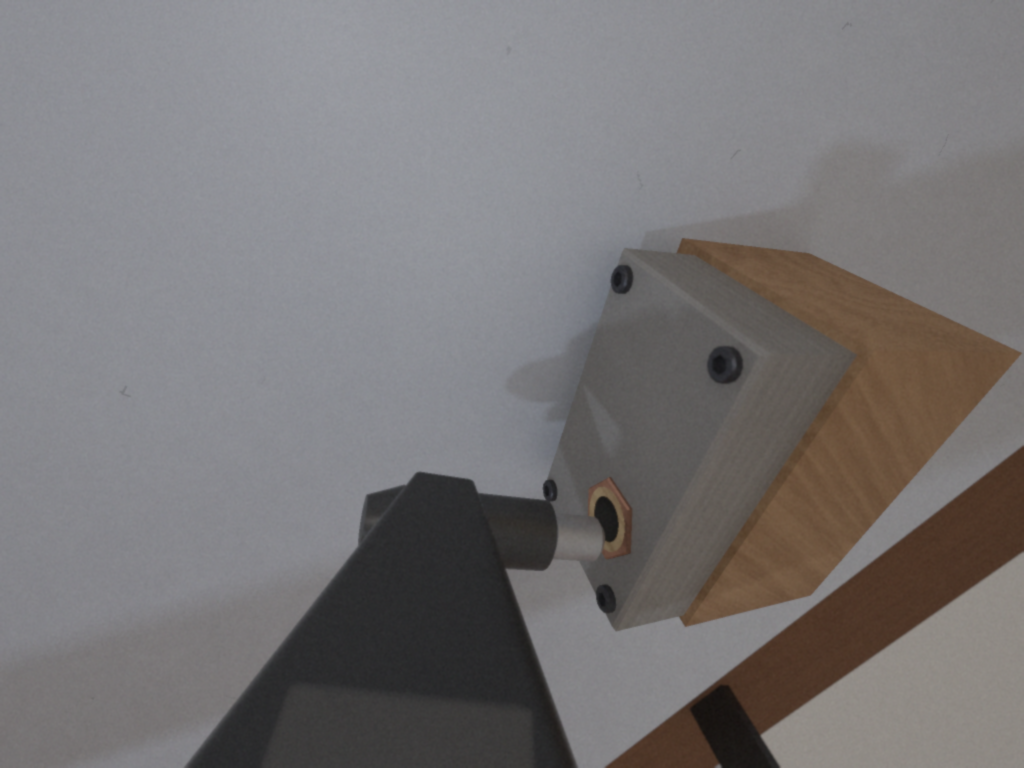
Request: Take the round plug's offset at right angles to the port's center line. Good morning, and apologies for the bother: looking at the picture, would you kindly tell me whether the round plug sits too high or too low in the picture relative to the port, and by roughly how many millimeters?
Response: Too low, by 4 mm
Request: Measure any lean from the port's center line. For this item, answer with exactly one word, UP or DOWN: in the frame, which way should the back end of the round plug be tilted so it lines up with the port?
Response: DOWN
